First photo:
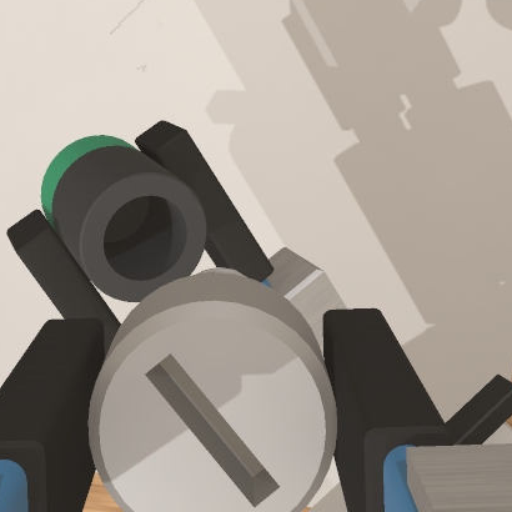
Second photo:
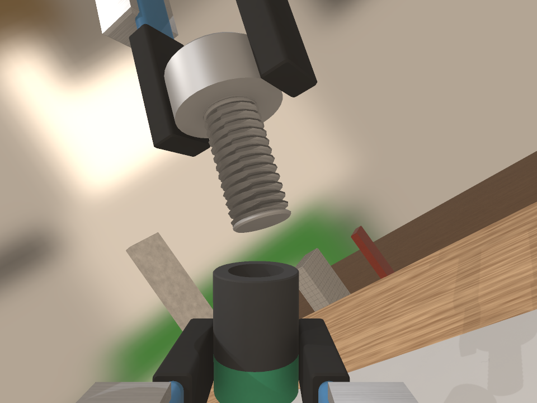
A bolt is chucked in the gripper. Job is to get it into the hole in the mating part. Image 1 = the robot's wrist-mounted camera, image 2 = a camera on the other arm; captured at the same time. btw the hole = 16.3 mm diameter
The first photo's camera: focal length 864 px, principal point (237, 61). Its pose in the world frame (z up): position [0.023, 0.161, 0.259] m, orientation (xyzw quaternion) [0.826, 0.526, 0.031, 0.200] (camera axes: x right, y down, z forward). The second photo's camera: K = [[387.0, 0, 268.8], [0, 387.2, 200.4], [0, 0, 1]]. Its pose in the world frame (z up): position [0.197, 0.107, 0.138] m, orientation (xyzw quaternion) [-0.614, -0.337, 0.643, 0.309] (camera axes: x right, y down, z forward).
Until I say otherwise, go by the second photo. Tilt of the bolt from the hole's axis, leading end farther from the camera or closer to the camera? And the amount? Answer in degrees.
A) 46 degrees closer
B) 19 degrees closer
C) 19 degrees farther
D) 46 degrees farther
B
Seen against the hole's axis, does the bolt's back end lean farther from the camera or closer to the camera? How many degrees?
19 degrees farther
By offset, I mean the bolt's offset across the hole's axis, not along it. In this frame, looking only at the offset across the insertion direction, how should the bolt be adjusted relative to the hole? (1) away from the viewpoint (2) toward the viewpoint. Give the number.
1
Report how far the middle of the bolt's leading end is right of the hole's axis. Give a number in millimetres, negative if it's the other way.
2
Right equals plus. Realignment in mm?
-2 mm
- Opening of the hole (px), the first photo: (146, 238)
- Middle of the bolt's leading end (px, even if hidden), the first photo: (218, 311)
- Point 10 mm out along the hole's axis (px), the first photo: (163, 255)
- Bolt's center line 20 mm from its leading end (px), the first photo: (216, 350)
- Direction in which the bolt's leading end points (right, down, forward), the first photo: [-0.01, -0.01, 1.00]
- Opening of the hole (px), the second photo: (256, 270)
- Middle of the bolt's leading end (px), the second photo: (262, 223)
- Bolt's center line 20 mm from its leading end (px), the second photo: (242, 153)
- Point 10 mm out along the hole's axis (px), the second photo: (256, 235)
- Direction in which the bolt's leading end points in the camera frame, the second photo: [0.28, 0.93, -0.25]
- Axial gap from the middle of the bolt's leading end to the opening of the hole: 15 mm
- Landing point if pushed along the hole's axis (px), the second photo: (262, 281)
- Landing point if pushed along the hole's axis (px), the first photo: (188, 280)
